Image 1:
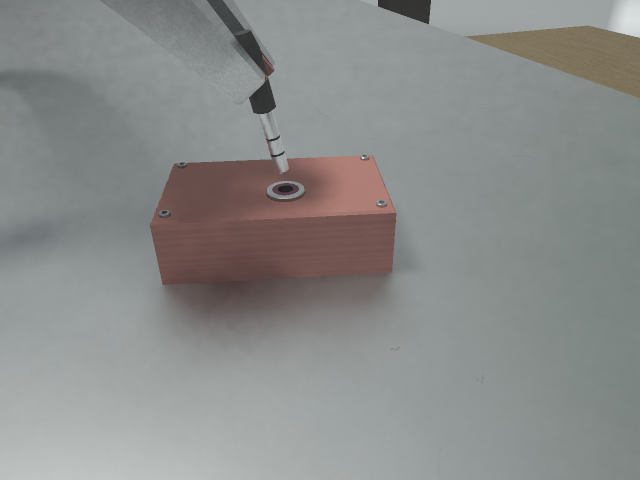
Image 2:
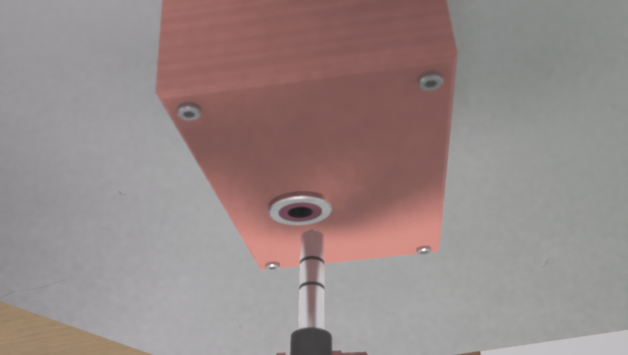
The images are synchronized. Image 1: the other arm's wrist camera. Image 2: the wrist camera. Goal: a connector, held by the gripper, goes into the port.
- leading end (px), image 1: x=282, y=171
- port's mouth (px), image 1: x=285, y=189
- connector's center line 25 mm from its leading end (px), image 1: x=267, y=119
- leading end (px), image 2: x=312, y=234
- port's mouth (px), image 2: x=300, y=212
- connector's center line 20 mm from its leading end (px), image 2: x=311, y=300
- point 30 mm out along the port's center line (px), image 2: x=305, y=318
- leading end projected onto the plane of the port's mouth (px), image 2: x=310, y=209
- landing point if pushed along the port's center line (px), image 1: x=283, y=186
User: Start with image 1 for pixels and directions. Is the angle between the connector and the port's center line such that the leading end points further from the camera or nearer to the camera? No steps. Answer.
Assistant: further
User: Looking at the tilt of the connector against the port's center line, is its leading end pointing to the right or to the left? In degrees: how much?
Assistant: 12 degrees right
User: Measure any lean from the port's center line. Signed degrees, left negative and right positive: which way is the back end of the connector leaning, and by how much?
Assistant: -12°
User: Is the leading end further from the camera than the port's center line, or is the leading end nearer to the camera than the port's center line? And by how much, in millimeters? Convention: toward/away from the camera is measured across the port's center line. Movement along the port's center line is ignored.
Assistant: 3.1 mm further
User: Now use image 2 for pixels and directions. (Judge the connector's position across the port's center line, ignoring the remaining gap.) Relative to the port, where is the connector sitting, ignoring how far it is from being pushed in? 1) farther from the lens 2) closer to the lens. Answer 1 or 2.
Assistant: 2
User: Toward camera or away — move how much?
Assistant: 1.3 mm away from the camera.
